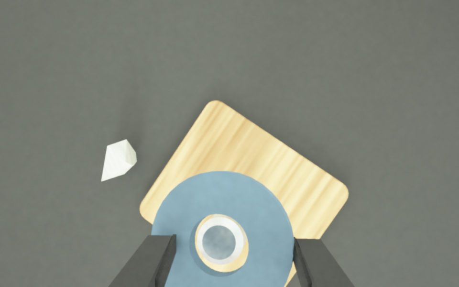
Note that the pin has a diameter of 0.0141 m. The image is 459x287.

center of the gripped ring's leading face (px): (222, 241)
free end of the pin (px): (218, 242)
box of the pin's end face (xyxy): [202, 225, 235, 259]
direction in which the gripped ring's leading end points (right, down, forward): [0.26, 0.04, 0.96]
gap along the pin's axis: 13 mm
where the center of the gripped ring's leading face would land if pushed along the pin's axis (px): (230, 231)
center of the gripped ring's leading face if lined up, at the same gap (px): (209, 254)

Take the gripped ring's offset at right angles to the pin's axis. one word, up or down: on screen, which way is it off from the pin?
up

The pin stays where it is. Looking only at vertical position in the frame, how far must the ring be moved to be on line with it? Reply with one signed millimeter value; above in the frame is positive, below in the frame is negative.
-3 mm

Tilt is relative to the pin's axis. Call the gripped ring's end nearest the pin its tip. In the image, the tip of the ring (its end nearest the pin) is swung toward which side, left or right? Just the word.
right

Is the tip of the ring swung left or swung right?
It's swung right.

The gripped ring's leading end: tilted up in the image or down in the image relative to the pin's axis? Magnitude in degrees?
0°
